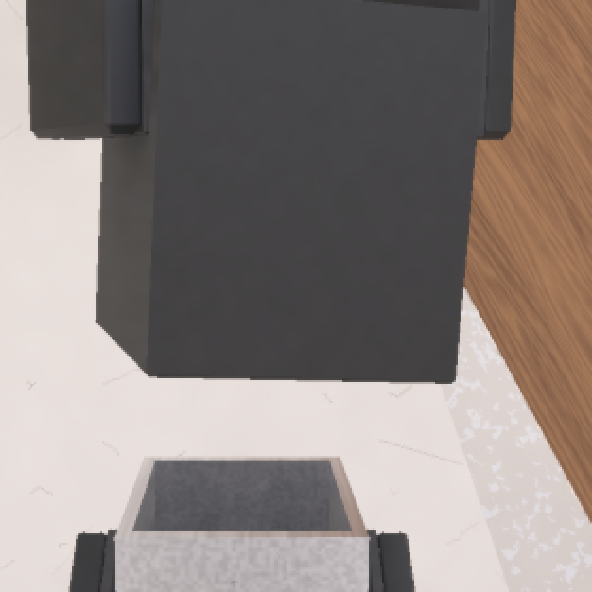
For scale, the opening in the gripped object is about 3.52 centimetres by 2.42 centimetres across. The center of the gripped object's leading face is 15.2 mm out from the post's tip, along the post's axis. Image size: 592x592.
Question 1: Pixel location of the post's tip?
[242, 492]

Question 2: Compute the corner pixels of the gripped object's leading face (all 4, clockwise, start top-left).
[95, 324], [329, 331], [455, 384], [146, 378]

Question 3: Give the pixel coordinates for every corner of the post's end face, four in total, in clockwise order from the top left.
[144, 457], [340, 457], [369, 537], [114, 537]

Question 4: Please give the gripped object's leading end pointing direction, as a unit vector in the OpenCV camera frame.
[-0.05, 0.98, 0.18]

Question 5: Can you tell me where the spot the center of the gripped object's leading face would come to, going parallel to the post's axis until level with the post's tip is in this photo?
[253, 499]

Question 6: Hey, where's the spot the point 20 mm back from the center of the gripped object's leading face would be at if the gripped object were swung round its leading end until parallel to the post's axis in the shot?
[253, 145]

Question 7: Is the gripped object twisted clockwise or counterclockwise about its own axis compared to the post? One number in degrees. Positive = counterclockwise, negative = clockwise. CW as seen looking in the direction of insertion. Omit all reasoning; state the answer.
13

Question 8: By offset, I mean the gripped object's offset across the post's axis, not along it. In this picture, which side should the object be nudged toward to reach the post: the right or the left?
It should be nudged toward the left.

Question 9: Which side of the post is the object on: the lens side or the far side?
the lens side

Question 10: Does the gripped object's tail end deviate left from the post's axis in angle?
No

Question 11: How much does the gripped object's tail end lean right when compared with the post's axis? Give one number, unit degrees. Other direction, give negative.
3

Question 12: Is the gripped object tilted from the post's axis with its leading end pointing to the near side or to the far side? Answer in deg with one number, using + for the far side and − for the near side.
0

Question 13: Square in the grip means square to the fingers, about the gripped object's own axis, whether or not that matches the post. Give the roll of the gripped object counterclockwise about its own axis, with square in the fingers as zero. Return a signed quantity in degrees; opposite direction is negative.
-14

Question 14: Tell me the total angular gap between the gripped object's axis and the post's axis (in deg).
3
